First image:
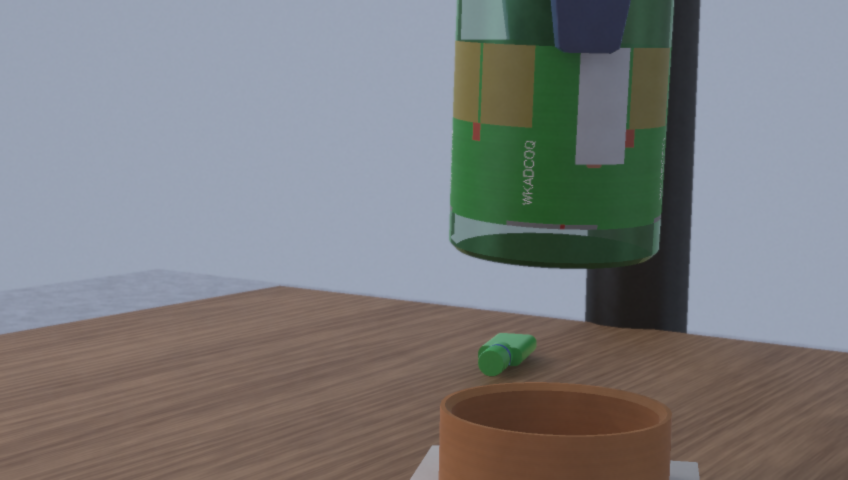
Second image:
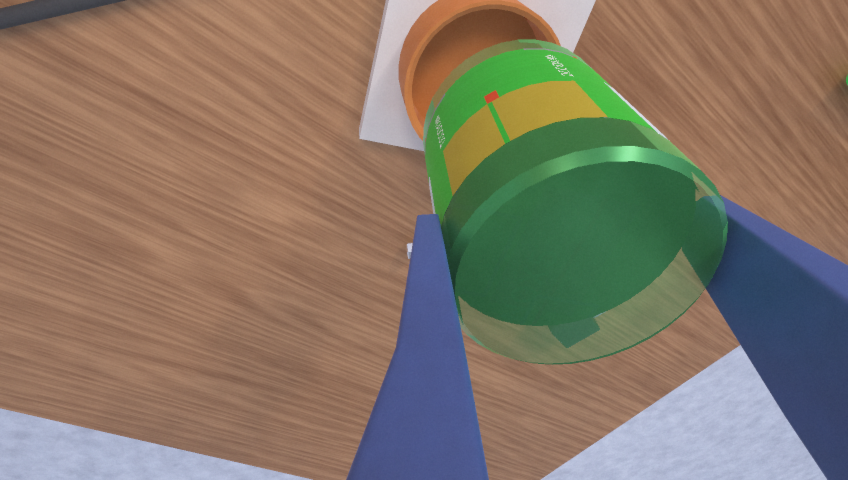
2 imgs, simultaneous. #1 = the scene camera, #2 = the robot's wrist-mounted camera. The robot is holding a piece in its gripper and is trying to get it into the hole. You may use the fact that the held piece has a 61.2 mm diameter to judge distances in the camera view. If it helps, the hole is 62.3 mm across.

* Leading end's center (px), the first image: (552, 249)
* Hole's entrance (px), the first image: (555, 407)
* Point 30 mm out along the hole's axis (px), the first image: (558, 308)
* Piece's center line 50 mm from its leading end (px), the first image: (560, 78)
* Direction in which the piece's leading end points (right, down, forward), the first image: [-0.03, 0.98, 0.18]
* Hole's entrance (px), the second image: (485, 90)
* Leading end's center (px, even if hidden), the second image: (512, 132)
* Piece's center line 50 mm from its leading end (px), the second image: (554, 214)
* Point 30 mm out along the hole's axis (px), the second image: (505, 118)
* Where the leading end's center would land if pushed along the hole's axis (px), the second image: (480, 84)
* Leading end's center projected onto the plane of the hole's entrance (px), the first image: (548, 409)

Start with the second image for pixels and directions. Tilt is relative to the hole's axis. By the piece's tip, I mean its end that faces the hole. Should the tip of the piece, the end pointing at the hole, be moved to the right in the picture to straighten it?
No

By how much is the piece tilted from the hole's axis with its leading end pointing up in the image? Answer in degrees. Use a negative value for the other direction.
0

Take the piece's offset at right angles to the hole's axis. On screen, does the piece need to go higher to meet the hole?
No

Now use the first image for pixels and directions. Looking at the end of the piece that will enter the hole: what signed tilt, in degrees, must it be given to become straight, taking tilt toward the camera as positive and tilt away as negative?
4°

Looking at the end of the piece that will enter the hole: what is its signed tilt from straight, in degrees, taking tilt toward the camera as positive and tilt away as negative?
-4°
